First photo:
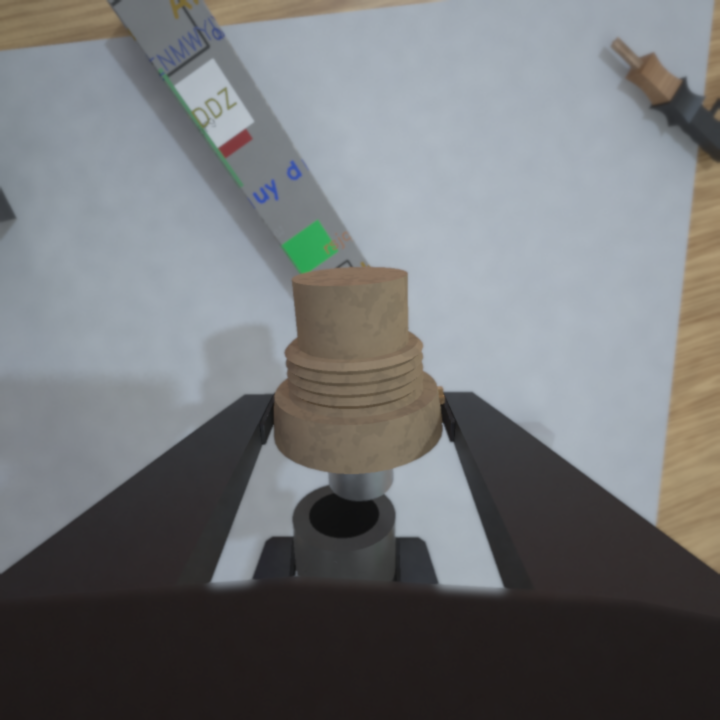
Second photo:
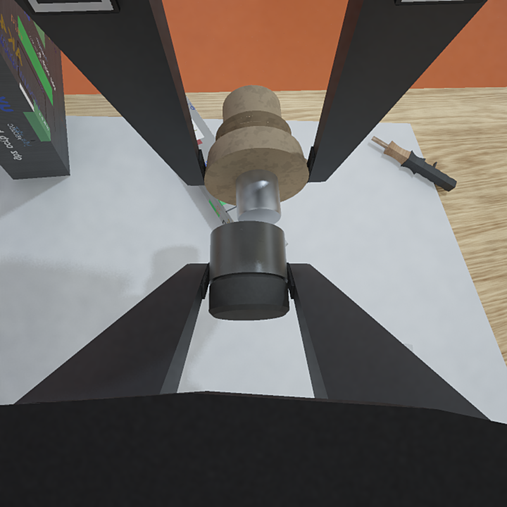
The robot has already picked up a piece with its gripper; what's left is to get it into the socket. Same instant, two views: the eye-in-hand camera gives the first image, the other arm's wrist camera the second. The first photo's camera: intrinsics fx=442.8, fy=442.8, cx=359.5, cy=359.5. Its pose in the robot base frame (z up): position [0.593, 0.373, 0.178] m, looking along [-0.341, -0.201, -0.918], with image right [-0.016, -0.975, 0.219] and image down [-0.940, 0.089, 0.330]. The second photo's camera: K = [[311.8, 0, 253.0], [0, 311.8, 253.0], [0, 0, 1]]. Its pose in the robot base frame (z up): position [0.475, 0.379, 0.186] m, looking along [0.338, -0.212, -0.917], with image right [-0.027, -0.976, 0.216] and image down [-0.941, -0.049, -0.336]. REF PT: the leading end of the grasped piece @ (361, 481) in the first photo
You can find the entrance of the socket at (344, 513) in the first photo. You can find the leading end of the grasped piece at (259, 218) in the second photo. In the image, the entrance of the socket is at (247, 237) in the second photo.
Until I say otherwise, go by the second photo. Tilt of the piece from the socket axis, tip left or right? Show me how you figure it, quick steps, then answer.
Tip at (259, 218)
50 mm back along its center line: (251, 113)
If it were straight, that would be at (255, 112)
The difference has a component of 3.8 px left
At about 2.35 px/mm, that's 3.8 / 2.35 = 1.6 mm
Its rear end leans asin(1.6 / 50) = 2° that way, so its tip points right
Final answer: Right
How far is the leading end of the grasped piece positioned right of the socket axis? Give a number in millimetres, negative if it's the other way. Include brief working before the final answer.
Tip at (259, 218), socket at (247, 237)
Gap along the axis ≈ 8.1 mm
Pushed straight in, it lands at (260, 239)
Its miss has a component of 12.5 px right
Scale that way ≈ 2.79 px/mm
Offset = 12.5 / 2.79 = 4.5 mm
Final answer: 4.5
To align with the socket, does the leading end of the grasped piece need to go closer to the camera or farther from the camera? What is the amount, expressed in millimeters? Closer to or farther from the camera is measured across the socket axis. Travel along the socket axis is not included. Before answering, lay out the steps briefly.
The second photo: tip at (259, 218), socket at (247, 237)
The first photo: tip at (361, 481), socket at (344, 513)
Let g be the gap along the axis, d the offset away from the second photo's camera, and s the offset to the right in the second photo
s ≈ 4.5 mm
In the second photo it looks 6.6 mm out along the axis: 0.92 g - 0.39 d + 0.01 s = 6.6
In the first photo it looks 7.5 mm out along the axis: 0.78 g + 0.63 d - 0.04 s = 7.5
Solving: g = 8.1 mm, d = 2.2 mm
Final answer: 2.2 mm closer
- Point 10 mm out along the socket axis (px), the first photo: (343, 480)
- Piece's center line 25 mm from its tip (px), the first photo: (356, 390)
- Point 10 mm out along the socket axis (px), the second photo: (247, 211)
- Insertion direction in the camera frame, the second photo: [0.03, 0.94, -0.34]
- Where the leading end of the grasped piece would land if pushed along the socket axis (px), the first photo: (361, 507)
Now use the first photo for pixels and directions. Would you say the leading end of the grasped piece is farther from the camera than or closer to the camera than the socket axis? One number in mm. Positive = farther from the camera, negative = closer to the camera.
2.0
